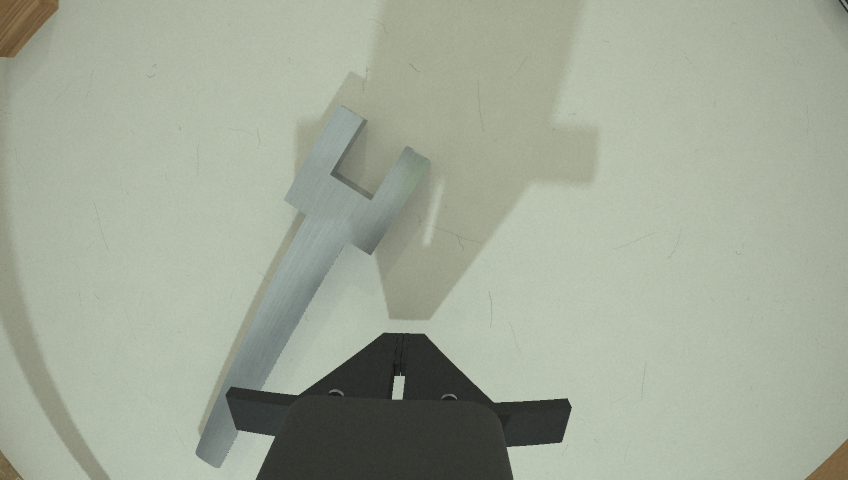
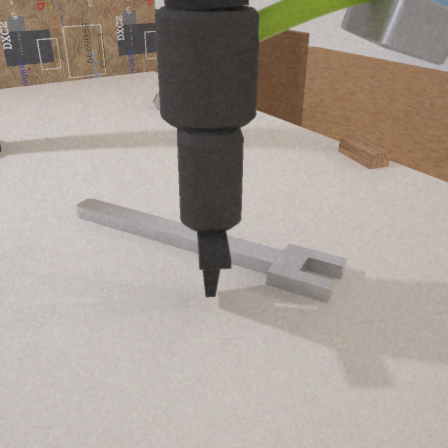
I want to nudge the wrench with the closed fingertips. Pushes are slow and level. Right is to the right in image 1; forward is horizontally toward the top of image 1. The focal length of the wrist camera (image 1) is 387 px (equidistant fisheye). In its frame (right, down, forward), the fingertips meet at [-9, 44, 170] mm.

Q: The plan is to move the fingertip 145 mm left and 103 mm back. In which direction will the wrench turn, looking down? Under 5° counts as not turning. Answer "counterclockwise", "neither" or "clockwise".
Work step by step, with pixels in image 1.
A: The push goes from [404, 338] to [193, 453].
In image 1, it goes mostly left.
The center of mass is at [272, 328].
The push's line passes below the center of mass.
Pushing left, below the center of mass, turns it clockwise.
Answer: clockwise
